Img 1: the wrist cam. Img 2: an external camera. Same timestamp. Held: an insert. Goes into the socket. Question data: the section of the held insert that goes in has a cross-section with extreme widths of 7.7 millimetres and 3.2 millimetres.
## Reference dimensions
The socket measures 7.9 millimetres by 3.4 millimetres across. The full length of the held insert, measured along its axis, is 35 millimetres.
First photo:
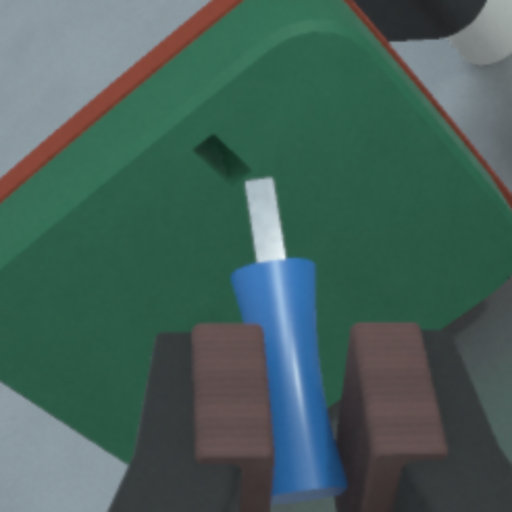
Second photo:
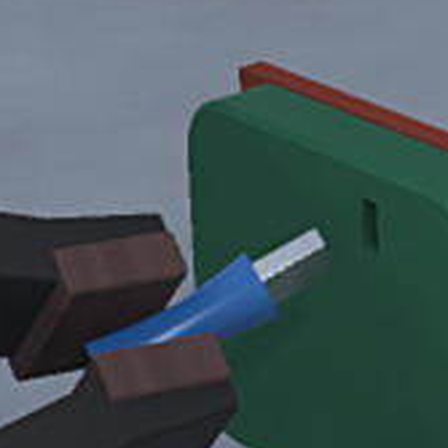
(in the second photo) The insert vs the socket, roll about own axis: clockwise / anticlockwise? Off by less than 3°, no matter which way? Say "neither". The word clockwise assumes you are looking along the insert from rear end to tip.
clockwise
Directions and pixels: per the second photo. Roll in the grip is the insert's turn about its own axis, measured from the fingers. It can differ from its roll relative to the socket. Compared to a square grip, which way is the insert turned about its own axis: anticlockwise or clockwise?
anticlockwise
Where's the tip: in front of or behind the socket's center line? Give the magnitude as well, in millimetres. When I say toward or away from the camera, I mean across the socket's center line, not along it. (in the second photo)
3.4 mm in front
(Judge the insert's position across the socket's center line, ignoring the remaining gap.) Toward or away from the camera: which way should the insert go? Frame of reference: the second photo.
Away from the camera
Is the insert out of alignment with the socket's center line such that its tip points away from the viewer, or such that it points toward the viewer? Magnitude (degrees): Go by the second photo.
31° toward
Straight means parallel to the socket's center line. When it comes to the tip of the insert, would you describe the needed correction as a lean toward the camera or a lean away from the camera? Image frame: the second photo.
Away
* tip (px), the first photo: [260, 191]
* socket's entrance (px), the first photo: [222, 160]
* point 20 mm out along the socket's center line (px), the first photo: [257, 260]
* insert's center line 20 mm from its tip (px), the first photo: [285, 359]
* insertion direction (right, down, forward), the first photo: [-0.16, -0.67, 0.73]
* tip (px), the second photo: [325, 249]
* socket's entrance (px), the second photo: [370, 225]
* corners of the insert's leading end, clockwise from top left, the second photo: [314, 228], [325, 244], [335, 270], [325, 253]
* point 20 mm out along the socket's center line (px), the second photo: [258, 264]
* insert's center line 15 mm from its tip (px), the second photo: [231, 303]
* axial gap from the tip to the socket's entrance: 10.9 mm
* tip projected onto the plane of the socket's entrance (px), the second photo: [385, 228]
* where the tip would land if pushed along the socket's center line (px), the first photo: [241, 140]
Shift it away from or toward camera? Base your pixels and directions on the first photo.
Away
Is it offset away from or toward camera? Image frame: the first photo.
Toward
